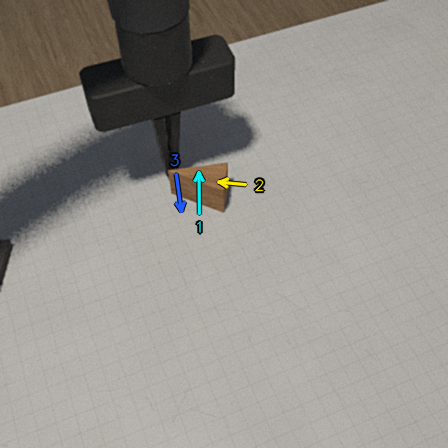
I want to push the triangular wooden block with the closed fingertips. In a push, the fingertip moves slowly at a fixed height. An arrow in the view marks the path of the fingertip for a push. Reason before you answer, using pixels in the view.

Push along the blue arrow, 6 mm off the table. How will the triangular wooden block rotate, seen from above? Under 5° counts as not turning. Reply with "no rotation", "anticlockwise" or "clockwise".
Center of mass: (207, 186)
Path: (176, 174) to (181, 211)
Looking along the push, its line passes 29 mm right of the center of mass.
Pushing on the right turns it counterclockwise.
Answer: anticlockwise
